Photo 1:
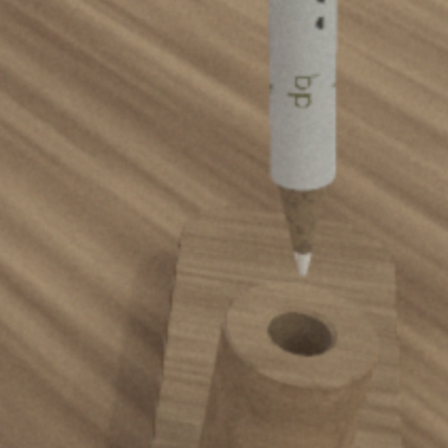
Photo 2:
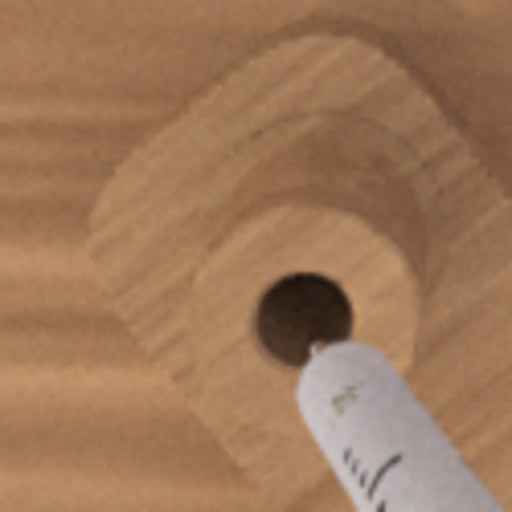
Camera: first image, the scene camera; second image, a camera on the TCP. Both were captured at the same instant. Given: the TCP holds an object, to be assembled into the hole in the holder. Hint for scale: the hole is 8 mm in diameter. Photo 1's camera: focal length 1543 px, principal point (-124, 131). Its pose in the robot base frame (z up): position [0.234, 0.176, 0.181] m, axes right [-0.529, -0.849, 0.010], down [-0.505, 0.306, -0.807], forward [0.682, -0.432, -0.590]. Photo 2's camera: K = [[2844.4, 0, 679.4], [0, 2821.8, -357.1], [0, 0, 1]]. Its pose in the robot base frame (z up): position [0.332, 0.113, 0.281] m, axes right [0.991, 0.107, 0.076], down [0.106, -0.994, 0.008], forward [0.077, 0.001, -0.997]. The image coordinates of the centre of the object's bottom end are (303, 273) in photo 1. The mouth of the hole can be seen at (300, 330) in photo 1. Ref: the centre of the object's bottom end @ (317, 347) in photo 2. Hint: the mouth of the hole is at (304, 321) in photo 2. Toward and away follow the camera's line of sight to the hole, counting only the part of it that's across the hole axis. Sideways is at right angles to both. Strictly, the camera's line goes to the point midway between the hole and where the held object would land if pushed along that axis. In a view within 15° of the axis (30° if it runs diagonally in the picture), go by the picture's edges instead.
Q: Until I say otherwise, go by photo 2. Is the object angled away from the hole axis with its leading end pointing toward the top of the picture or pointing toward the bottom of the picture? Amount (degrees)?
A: 1 deg down
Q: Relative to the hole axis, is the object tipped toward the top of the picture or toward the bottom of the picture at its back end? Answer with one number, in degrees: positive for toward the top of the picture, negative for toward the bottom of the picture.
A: 1
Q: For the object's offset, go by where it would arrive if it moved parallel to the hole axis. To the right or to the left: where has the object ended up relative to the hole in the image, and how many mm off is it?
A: To the right, 1.5 mm
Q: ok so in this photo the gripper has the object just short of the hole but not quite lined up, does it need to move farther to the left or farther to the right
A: farther to the left
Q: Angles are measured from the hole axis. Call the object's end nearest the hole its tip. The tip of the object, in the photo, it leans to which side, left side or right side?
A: left
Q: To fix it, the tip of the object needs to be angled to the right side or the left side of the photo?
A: It needs to be angled to the right side.
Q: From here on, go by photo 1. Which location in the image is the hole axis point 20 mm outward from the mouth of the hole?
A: (329, 207)
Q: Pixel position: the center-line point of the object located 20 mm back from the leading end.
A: (302, 131)
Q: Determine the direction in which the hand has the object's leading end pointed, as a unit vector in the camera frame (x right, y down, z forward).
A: [0.13, 0.88, 0.46]
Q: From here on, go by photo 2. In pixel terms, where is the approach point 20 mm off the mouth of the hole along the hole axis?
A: (289, 387)
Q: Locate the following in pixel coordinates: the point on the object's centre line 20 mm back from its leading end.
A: (360, 410)
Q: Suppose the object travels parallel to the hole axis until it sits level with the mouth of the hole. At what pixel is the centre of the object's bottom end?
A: (322, 321)
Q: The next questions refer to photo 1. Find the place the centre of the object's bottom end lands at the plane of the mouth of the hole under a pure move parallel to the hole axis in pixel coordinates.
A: (291, 324)
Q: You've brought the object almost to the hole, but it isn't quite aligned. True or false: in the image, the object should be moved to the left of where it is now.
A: False
